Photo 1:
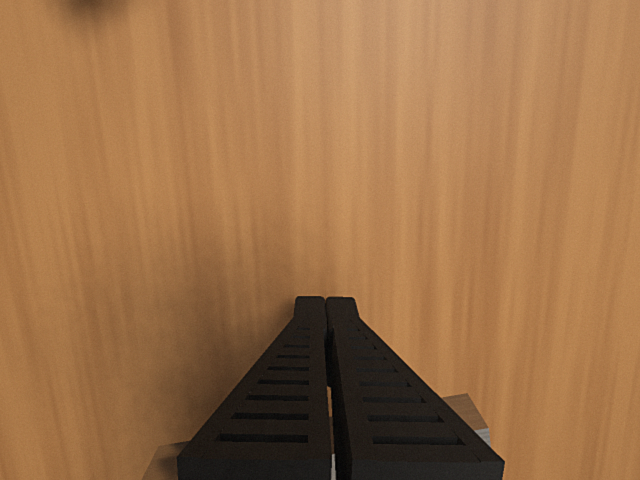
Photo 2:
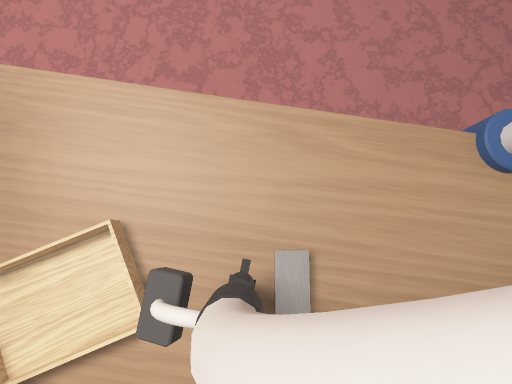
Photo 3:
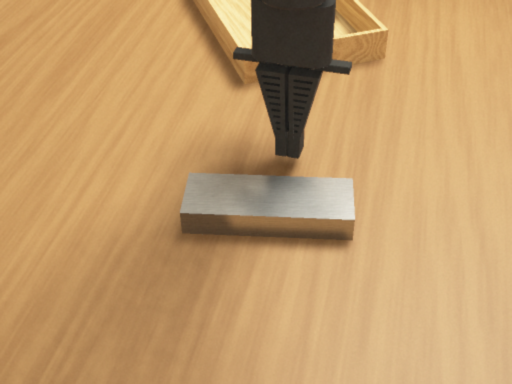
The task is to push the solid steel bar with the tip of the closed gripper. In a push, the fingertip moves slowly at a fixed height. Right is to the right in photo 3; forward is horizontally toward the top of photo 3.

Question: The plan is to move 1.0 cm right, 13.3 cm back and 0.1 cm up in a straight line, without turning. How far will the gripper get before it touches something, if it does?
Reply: About 3.4 cm
